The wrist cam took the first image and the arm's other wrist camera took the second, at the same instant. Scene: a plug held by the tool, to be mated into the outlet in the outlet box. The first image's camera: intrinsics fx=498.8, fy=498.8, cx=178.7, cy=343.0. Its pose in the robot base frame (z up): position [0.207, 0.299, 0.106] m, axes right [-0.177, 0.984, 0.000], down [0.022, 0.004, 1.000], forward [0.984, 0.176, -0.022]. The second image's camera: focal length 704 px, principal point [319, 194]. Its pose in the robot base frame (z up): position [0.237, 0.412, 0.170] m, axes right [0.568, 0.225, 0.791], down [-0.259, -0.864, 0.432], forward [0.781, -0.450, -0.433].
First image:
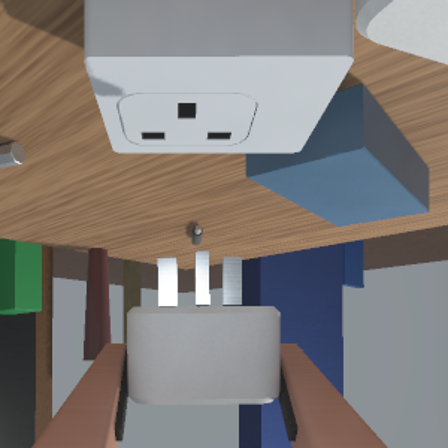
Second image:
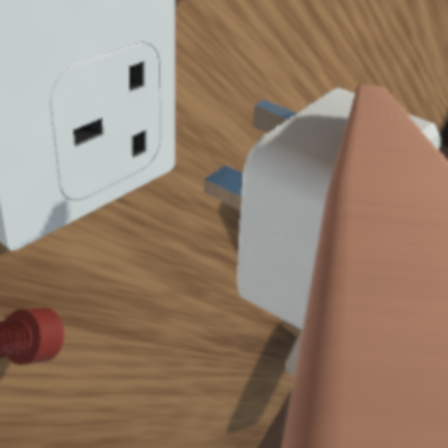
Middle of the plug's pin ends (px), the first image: [200, 254]
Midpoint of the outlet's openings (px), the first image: [186, 122]
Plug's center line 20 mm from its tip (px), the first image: [201, 316]
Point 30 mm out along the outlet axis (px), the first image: [186, 217]
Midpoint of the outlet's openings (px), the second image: [111, 122]
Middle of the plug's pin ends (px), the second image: [231, 165]
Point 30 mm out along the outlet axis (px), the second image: [188, 168]
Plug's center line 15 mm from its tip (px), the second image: [281, 187]
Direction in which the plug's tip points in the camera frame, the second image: [-0.85, -0.38, 0.37]
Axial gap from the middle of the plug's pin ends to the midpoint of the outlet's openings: 4.1 cm
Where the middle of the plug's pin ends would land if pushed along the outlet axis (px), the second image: [121, 103]
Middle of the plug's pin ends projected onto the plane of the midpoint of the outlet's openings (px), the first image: [200, 128]

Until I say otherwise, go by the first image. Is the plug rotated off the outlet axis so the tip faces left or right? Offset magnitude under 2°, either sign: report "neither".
neither

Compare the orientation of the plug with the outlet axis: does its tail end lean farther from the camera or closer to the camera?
Farther

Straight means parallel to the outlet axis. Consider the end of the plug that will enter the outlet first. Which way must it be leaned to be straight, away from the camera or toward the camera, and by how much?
Away from the camera, 6°

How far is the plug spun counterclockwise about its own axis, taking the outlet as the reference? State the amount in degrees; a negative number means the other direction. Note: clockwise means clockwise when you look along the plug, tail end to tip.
0

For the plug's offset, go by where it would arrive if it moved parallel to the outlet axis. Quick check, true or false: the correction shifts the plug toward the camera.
True

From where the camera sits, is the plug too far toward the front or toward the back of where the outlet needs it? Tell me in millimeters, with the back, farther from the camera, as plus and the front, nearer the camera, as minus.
+4 mm
